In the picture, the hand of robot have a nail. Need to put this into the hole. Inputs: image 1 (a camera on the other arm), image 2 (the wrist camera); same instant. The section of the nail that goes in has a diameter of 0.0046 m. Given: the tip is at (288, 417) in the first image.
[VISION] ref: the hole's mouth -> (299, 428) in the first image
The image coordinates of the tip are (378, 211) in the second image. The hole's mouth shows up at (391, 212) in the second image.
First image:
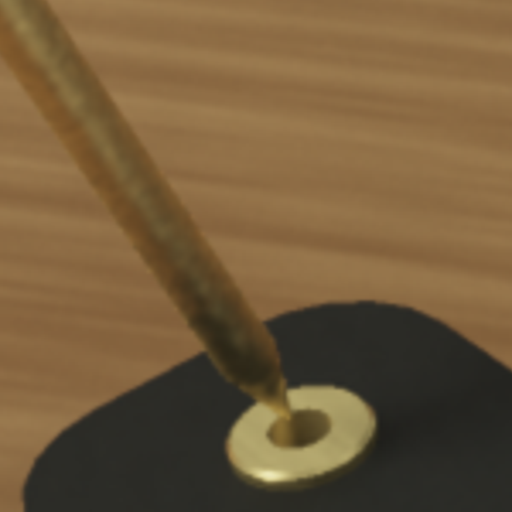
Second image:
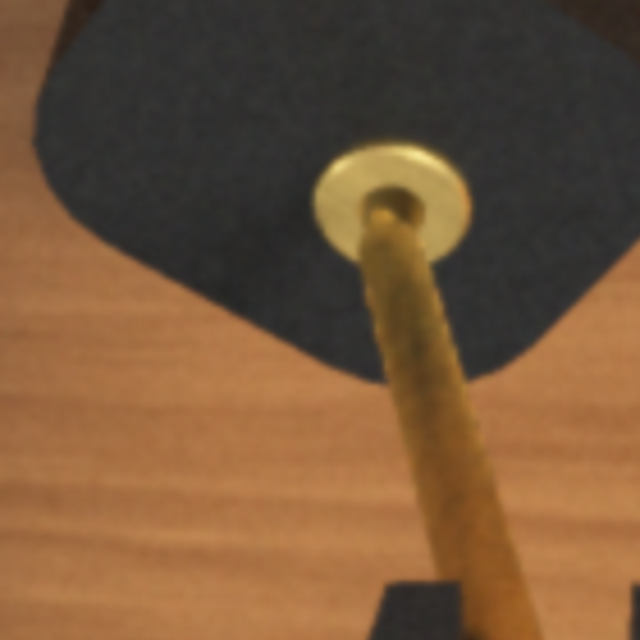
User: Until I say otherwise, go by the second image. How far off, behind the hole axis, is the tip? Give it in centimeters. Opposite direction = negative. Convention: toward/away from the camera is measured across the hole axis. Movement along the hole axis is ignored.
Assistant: -0.23
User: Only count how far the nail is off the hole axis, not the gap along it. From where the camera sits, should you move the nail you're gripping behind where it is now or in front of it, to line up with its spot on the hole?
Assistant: Behind
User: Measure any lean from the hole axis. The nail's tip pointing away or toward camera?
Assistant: away
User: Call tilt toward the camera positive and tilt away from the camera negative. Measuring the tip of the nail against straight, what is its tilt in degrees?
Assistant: -14°
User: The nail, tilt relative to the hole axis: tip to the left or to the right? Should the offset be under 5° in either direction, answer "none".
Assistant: Left
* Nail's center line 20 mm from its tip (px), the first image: (165, 236)
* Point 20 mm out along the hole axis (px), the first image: (245, 207)
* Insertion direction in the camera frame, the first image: [0.23, 0.74, 0.63]
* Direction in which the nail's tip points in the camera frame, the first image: [0.48, 0.57, 0.67]
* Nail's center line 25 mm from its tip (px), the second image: (423, 372)
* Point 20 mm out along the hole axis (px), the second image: (373, 394)
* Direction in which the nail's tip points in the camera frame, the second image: [-0.19, -0.40, 0.90]
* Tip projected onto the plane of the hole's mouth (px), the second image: (381, 186)
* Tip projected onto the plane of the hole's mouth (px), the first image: (296, 448)
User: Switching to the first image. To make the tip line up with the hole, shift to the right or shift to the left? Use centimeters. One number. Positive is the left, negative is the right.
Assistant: -0.06
